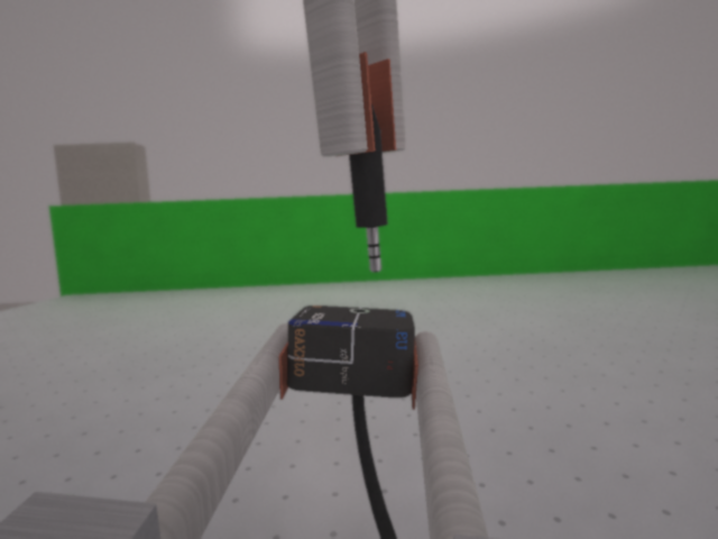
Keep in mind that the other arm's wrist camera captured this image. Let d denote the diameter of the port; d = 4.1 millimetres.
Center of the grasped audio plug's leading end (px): x=375, y=271
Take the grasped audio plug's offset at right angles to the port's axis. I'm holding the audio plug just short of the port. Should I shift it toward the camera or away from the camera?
I should shift it away from the camera.
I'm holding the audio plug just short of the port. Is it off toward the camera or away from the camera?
It's off toward the camera.
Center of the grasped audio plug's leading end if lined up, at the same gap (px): x=361, y=268
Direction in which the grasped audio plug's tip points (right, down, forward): [0.10, 0.96, 0.24]
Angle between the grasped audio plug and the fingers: 0.0 deg
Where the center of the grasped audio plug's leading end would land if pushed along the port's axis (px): x=374, y=315
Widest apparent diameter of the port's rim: 12 px
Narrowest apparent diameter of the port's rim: 3 px
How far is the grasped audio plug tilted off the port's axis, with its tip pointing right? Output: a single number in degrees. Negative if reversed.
7.5
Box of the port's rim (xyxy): [353, 309, 365, 312]
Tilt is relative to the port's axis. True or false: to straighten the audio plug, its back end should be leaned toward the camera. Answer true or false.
false
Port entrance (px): x=359, y=310
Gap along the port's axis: 13.9 mm
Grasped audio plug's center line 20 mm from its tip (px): x=370, y=205
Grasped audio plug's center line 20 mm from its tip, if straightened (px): x=378, y=204
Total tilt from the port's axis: 10.9 deg
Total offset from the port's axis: 7.4 mm
